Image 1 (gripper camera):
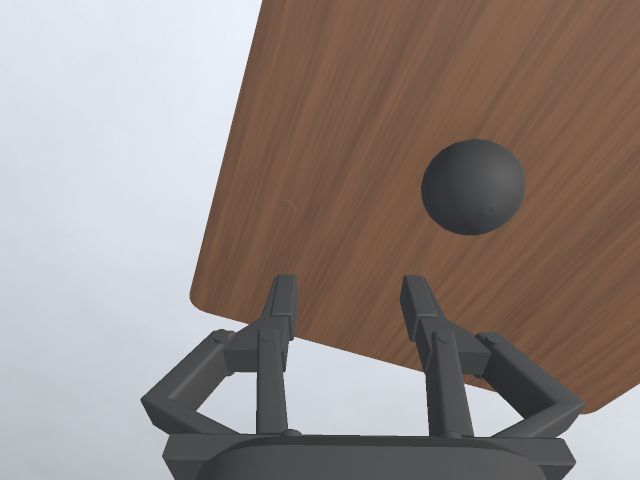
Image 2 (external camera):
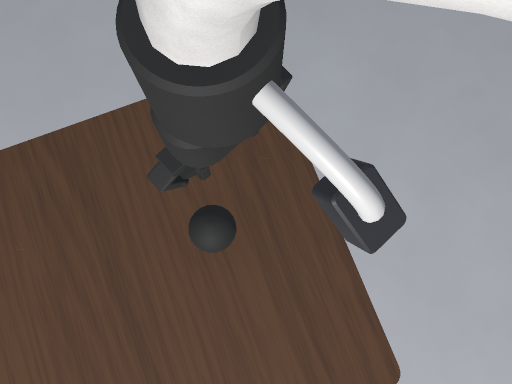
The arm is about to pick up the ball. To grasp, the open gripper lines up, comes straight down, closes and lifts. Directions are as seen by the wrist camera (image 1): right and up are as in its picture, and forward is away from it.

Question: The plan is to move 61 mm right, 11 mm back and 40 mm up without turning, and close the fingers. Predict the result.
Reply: A finger hits the ball on the way in.

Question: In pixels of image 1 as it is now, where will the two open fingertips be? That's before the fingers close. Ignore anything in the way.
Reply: [459, 184] and [572, 184]

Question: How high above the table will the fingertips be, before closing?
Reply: 24 mm

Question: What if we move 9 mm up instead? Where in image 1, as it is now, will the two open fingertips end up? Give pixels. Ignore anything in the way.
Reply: [297, 265] and [401, 266]

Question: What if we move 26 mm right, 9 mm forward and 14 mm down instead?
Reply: [358, 316] and [456, 317]

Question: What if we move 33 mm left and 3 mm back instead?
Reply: [214, 288] and [319, 289]
